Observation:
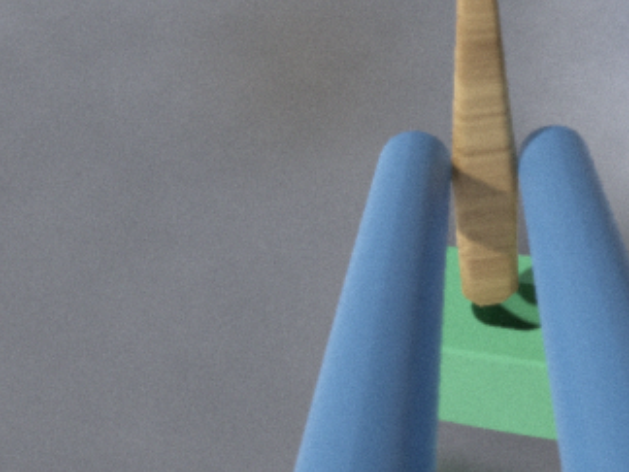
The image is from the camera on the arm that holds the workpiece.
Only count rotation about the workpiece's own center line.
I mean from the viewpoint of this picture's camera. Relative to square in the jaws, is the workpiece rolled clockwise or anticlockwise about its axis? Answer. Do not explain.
Anticlockwise
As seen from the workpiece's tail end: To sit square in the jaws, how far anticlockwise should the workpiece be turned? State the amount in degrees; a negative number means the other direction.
-7
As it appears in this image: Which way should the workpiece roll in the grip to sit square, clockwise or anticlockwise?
Clockwise
